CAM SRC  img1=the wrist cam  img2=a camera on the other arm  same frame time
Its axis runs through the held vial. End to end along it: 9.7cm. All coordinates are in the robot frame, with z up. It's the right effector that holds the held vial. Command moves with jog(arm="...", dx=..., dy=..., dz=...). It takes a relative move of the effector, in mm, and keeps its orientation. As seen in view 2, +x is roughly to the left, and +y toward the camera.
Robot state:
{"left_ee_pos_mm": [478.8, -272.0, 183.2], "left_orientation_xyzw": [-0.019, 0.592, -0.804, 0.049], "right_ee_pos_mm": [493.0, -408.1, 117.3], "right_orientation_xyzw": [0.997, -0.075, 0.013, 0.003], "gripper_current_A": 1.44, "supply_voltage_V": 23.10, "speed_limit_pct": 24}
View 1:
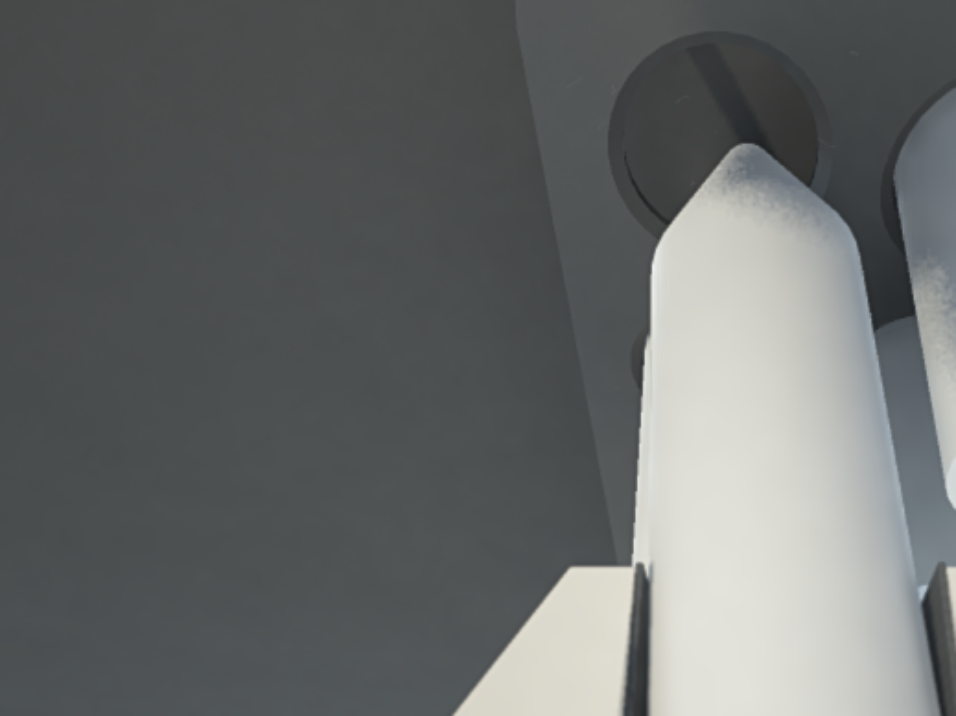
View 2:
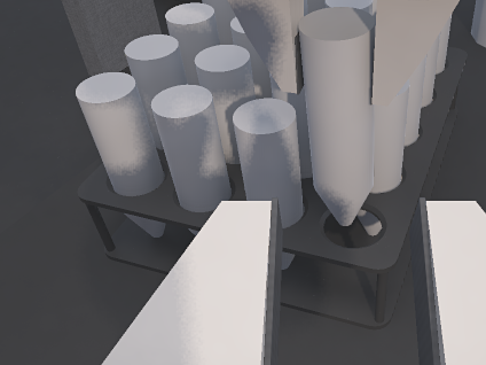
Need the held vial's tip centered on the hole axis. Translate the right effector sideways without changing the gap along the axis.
jog(arm="right", dx=-3.6, dy=0.6, dz=0.0)
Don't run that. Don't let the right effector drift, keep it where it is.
jog(arm="right", dx=0.0, dy=0.0, dz=0.0)
